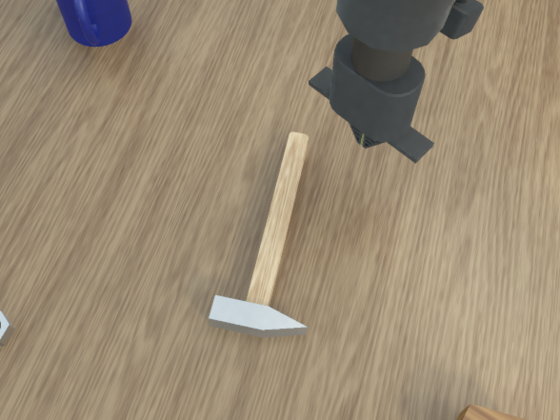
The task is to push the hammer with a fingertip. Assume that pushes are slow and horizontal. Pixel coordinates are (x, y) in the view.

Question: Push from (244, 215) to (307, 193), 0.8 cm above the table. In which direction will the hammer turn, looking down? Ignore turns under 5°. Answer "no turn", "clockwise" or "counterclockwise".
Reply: clockwise
